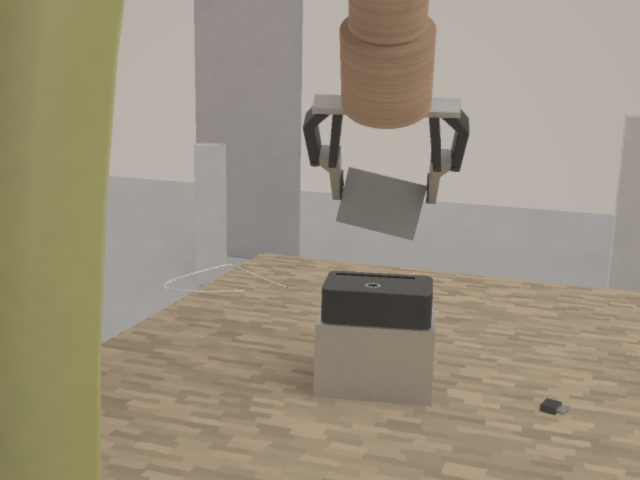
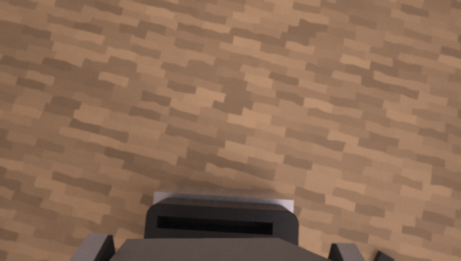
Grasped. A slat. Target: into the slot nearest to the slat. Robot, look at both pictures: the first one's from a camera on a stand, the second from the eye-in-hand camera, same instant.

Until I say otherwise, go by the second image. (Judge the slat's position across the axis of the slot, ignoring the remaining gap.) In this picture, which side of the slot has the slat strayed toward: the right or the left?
It has strayed toward the left.
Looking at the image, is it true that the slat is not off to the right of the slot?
Yes
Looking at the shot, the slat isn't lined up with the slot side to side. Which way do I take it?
Right
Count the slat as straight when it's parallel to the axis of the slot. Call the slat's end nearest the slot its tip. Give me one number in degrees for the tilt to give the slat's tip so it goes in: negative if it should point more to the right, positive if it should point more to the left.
-12°
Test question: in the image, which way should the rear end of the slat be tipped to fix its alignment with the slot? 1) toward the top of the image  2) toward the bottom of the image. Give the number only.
2
